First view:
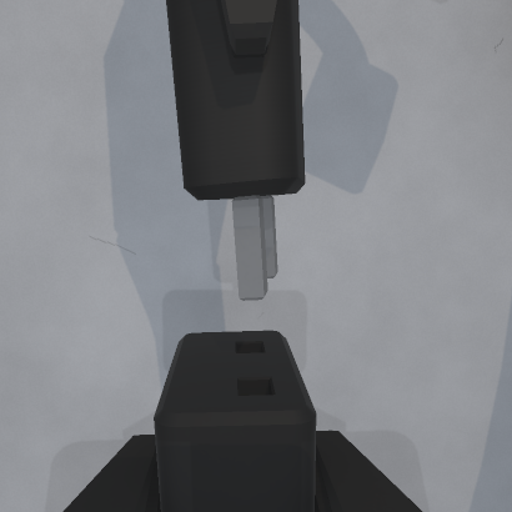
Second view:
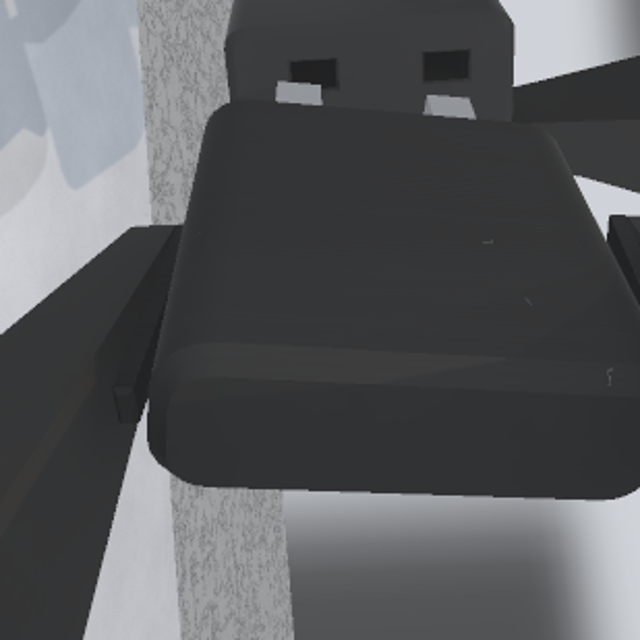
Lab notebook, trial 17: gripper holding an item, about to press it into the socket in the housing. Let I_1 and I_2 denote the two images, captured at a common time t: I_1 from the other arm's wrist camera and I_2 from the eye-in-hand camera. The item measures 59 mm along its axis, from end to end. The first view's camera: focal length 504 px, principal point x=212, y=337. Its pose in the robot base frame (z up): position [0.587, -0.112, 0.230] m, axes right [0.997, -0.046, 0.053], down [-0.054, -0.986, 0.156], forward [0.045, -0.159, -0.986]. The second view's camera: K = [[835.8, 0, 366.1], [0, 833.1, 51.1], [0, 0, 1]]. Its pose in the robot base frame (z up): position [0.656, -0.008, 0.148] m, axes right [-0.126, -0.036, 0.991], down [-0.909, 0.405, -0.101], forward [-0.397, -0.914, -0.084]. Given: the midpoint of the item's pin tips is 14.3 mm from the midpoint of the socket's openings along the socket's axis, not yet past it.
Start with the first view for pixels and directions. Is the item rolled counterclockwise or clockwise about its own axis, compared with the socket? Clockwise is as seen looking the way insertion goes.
clockwise

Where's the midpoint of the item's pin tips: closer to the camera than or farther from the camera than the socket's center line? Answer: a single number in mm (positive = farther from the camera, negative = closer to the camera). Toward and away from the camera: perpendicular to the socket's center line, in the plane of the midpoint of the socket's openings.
2.6

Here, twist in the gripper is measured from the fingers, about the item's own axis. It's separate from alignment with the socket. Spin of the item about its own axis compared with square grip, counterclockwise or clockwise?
clockwise

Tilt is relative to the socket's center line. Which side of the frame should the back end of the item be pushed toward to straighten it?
Right

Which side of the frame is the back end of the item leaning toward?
Left

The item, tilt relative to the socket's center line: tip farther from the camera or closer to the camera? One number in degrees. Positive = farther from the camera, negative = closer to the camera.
-1

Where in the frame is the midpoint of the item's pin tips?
x=261, y=285

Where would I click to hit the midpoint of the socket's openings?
x=252, y=364

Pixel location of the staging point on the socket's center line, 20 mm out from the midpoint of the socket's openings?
x=250, y=256

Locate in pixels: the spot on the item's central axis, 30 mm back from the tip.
x=250, y=110

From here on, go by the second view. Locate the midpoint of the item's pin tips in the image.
x=372, y=100

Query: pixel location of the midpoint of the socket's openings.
x=380, y=71

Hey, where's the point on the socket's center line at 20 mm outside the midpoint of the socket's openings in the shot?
x=393, y=129

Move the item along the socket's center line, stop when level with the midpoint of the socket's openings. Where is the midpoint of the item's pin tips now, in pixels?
x=364, y=61

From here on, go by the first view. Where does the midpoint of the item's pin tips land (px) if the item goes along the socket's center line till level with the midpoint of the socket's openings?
x=262, y=359

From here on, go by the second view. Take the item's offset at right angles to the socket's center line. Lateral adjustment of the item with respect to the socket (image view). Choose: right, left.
Right
